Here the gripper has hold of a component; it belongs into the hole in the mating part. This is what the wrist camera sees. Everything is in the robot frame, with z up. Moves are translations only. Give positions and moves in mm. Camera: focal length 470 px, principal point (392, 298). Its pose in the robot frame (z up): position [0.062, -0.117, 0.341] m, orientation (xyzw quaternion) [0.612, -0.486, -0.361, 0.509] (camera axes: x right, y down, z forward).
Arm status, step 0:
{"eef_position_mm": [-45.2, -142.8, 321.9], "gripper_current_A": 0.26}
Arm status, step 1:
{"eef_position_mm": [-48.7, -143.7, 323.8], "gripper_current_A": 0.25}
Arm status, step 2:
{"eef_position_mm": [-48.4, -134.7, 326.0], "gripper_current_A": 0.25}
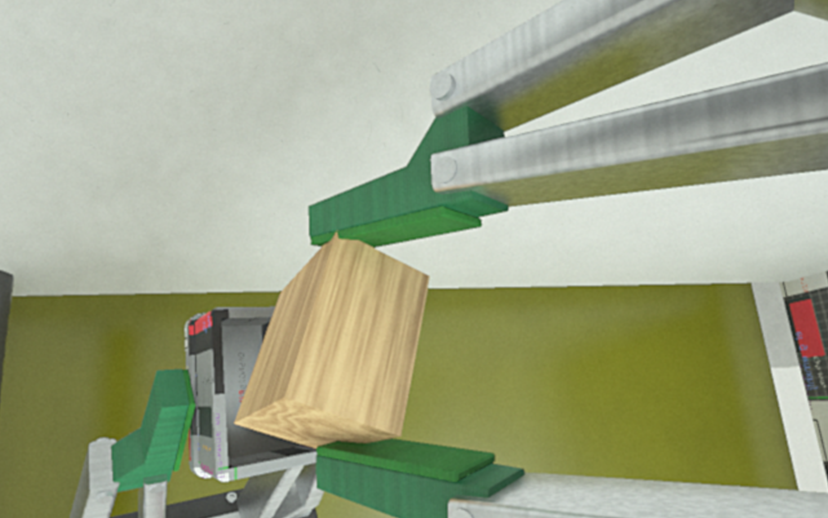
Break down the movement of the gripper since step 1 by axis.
[0.3, 9.0, 2.2]
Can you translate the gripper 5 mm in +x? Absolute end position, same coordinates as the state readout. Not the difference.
[-43.4, -134.7, 326.0]
